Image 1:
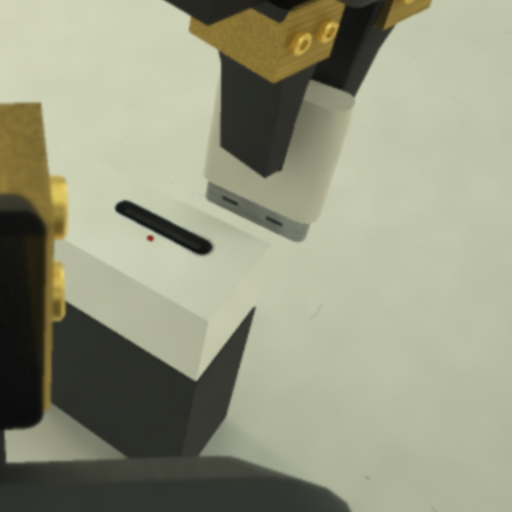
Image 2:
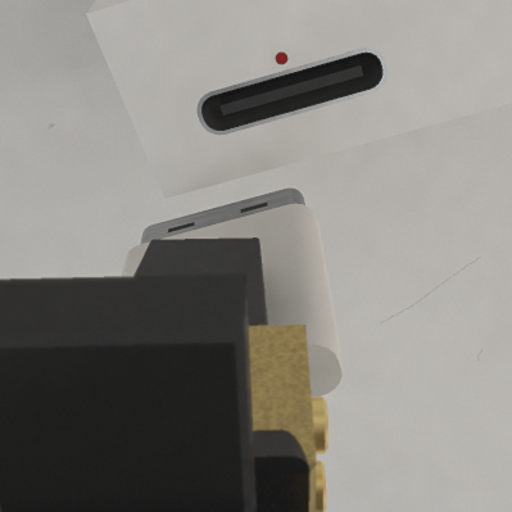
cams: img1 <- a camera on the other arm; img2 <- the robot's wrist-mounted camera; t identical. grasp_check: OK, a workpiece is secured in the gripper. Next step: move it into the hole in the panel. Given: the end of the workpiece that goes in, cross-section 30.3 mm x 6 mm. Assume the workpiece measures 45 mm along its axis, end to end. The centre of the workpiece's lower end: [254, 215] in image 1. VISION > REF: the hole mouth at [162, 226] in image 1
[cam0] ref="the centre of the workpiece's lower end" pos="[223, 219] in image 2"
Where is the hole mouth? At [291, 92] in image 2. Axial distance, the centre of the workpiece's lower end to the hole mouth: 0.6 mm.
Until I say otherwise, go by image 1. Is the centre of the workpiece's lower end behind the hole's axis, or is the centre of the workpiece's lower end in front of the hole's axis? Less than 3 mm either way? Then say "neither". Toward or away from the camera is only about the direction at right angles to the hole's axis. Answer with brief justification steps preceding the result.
Image 1: leading end at [254, 215], hole at [162, 226]
Image 2: leading end at [223, 219], hole at [291, 92]
Let g be the gap along the axis, d the offset away from image 1's camera, and s the offset to the right in image 1
s ≈ 24.4 mm
In image 1 it looks 6.6 mm out along the axis: 0.71 g + 0.7 d - 0.06 s = 6.6
In image 2 it looks -15.8 mm across the axis (right is positive): 0.5 d - 0.87 s = -15.8
Solving: g = 0.7 mm, d = 10.9 mm
=> behind

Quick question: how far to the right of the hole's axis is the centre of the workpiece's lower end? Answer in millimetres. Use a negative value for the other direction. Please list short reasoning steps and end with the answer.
Leading end at [254, 215], hole at [162, 226]
Gap along the axis ≈ 0.6 mm
Pushed straight in, it lands at [253, 216]
Its miss has a component of 88.5 px to the right
Scale that way ≈ 3.63 px/mm
Offset = 88.5 / 3.63 = 24.4 mm
=> 24.4

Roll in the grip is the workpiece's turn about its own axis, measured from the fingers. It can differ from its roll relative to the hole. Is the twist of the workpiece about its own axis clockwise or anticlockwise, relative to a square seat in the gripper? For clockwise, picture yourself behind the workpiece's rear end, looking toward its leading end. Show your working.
Across its leading end, its midline runs from [207, 193] to [304, 239]
Square in the fingers, that would run from [215, 187] to [296, 246]
So it's rolled about 15° anticlockwise
=> anticlockwise

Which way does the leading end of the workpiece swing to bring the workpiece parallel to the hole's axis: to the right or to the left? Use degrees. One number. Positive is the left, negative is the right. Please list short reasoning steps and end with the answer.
Leading end at [254, 215]
10 mm back along its center line: [260, 189]
If it were straight, that would be at [260, 189]
The difference has a component of 0.0 px to the right
At about 3.8 px/mm, that's 0.0 / 3.8 = 0.0 mm
Its rear end leans asin(0.0 / 10) = 0° that way
=> 0
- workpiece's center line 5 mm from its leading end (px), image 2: [222, 234]
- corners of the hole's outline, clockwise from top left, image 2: [196, 99], [377, 47], [385, 85], [209, 134]
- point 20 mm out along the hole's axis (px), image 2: [299, 142]
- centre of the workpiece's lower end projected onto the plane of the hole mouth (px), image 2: [223, 218]
